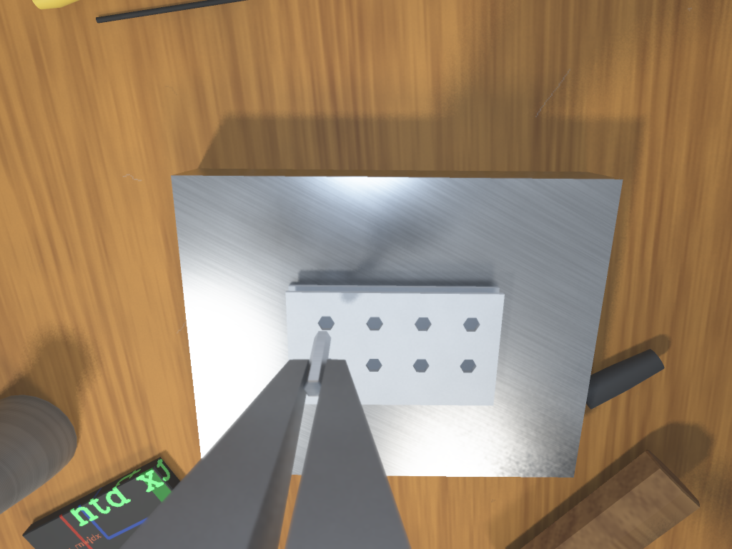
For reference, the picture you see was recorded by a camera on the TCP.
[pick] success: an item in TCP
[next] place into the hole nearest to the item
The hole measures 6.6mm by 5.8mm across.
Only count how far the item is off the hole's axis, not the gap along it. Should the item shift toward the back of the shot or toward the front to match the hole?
Toward the back
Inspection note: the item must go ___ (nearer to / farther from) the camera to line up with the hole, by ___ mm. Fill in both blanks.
Farther from, 1 mm
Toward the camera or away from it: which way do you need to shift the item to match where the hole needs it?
Away
